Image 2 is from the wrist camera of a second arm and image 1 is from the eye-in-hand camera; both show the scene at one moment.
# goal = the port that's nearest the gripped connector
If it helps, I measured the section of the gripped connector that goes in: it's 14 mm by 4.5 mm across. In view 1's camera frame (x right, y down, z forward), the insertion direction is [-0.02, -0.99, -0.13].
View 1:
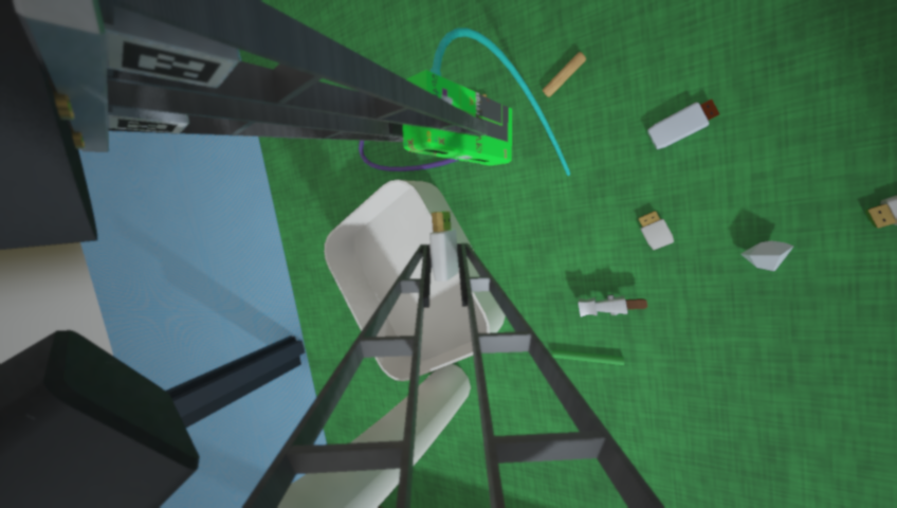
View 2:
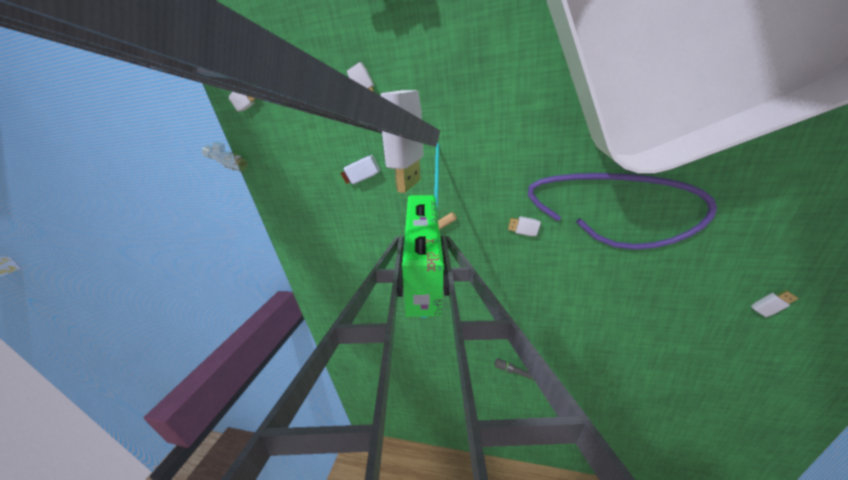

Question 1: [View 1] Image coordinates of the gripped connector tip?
(441, 211)
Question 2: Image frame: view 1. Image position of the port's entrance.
(437, 152)
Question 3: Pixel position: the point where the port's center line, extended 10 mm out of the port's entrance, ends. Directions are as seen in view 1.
(437, 174)
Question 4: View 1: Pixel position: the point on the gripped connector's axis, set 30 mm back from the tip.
(446, 275)
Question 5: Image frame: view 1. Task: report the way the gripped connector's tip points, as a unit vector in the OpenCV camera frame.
[-0.07, -0.99, -0.13]
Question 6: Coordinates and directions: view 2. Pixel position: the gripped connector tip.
(407, 186)
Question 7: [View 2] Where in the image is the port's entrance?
(420, 245)
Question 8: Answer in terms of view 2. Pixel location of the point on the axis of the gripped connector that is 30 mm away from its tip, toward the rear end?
(400, 94)
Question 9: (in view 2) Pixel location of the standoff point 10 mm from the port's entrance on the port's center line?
(419, 224)
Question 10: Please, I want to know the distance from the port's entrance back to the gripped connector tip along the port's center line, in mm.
27.2 mm
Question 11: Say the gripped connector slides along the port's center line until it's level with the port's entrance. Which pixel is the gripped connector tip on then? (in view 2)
(410, 247)
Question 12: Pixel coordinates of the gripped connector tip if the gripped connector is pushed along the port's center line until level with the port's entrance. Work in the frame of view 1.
(440, 150)
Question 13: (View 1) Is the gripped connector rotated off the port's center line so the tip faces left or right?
left
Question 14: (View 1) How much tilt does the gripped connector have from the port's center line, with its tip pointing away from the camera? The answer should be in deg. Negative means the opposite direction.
0
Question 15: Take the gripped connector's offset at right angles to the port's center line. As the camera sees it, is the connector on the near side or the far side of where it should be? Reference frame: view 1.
the near side
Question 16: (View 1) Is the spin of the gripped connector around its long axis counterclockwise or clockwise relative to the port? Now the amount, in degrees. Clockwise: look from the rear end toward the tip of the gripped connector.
clockwise, 22°
